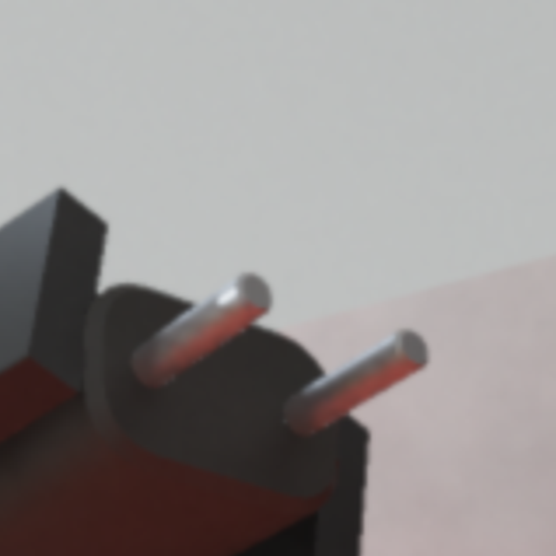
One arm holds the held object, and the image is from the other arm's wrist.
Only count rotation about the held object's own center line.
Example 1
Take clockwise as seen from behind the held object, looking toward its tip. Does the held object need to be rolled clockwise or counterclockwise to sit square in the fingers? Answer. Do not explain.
counterclockwise
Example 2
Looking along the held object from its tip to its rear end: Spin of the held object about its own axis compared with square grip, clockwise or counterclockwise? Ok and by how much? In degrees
14° counterclockwise
